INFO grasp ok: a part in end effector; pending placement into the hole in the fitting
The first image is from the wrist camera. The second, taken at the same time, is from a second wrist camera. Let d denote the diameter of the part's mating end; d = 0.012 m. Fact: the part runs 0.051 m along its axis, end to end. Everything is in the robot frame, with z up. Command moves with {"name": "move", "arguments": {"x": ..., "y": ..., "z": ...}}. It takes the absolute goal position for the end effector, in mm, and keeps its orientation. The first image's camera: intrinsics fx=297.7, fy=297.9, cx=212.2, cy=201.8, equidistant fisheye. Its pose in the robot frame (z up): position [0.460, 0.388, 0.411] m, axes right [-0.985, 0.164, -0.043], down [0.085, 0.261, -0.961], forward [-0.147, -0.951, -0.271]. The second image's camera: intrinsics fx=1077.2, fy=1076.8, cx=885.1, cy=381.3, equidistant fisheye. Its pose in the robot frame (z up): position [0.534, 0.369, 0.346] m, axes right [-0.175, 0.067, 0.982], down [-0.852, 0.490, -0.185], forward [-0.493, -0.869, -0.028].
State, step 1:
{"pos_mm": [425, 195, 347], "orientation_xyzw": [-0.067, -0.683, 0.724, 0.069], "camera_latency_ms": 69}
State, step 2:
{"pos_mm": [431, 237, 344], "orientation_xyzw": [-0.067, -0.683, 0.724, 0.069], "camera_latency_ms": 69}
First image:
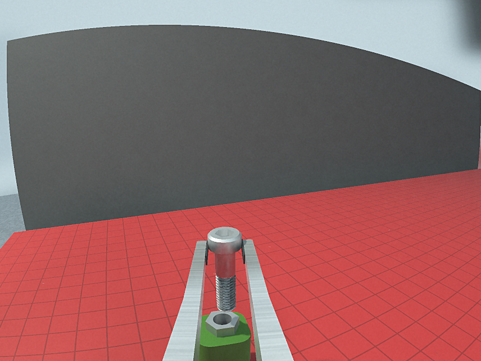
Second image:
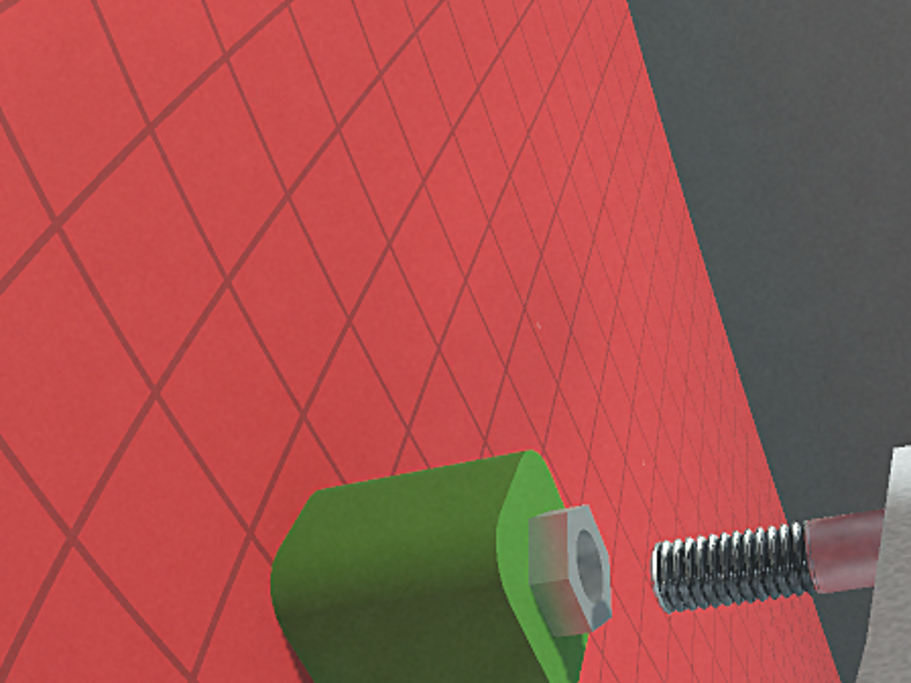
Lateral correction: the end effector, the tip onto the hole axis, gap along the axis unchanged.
{"name": "move", "arguments": {"x": 433, "y": 234, "z": 344}}
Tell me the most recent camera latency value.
69 ms
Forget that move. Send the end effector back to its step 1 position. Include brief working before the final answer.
Now at [431, 237, 344]
Move by [-6, -42, 3]
x: 431 - 6 = 425
y: 237 - 42 = 195
z: 344 + 3 = 347
Final answer: {"name": "move", "arguments": {"x": 425, "y": 195, "z": 347}}
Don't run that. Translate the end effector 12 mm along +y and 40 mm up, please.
{"name": "move", "arguments": {"x": 431, "y": 249, "z": 384}}
